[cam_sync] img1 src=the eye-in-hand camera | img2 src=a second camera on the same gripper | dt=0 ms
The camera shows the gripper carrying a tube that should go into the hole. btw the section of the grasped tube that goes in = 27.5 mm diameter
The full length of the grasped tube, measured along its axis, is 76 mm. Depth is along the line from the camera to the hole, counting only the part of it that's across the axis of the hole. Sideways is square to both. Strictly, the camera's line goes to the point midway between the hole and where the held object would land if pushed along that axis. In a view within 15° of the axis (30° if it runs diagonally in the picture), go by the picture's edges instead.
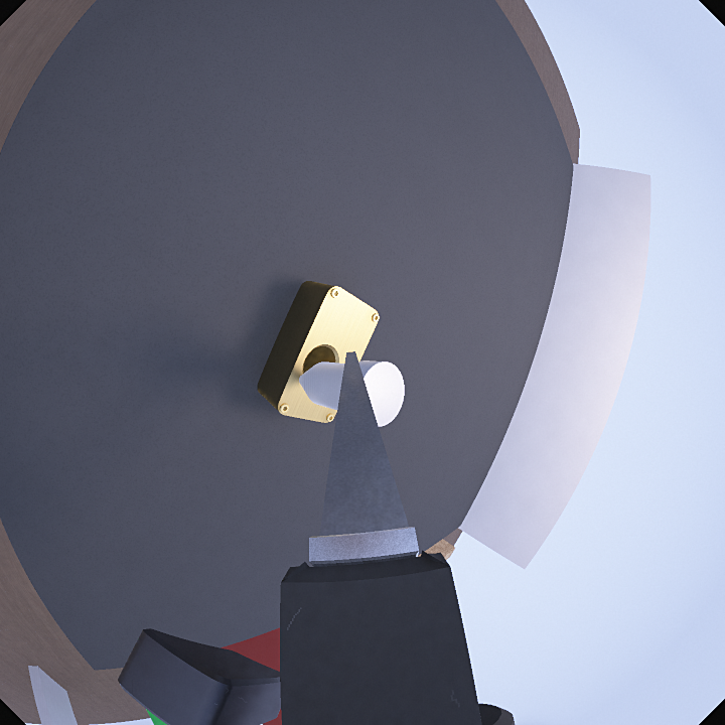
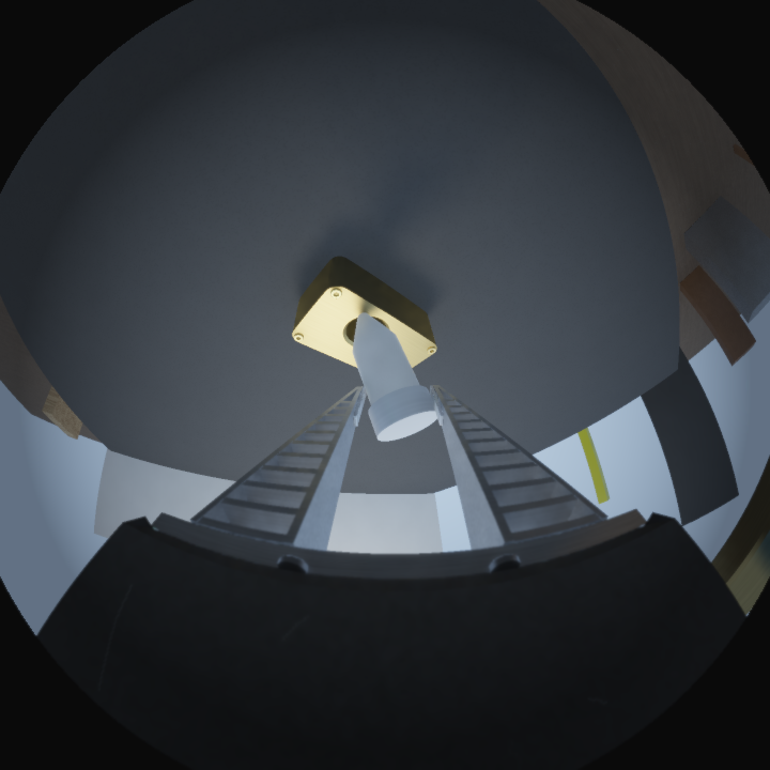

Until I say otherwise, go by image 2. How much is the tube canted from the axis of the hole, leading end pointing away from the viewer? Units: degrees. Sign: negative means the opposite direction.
-5

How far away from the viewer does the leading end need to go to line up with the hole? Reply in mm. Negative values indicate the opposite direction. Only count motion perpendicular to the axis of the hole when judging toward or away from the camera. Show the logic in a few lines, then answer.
Image 2: leading end at [362, 316], hole at [366, 333]
Image 1: leading end at [303, 379], hole at [321, 365]
Let g be the gap along the axis, d the offset away from image 2's camera, and s the offset to the right in image 2
s ≈ -1.7 mm
In image 2 it looks -10.8 mm out along the axis: 0.72 g + 0.69 d = -10.8
In image 1 it looks 14.7 mm across the axis (down is positive): -0.76 d - 0.65 s = 14.7
Solving: g = 2.1 mm, d = -17.9 mm
=> 17.9

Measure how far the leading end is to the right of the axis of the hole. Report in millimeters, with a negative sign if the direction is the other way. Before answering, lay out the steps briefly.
Leading end at [362, 316], hole at [366, 333]
Gap along the axis ≈ 2.4 mm
Pushed straight in, it lands at [362, 314]
Its miss has a component of 2.6 px to the left
Scale that way ≈ 1.52 px/mm
Offset = 2.6 / 1.52 = 1.7 mm
=> -1.7
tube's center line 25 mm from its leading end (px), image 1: [323, 383]
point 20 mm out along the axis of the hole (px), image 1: [338, 375]
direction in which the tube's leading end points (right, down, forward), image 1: [-0.68, -0.05, 0.73]
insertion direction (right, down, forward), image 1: [-0.66, -0.32, 0.68]
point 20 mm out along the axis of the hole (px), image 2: [367, 355]
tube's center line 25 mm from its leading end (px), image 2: [375, 346]
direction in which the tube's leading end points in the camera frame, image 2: [-0.34, -0.84, 0.43]
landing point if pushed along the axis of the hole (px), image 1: [301, 378]
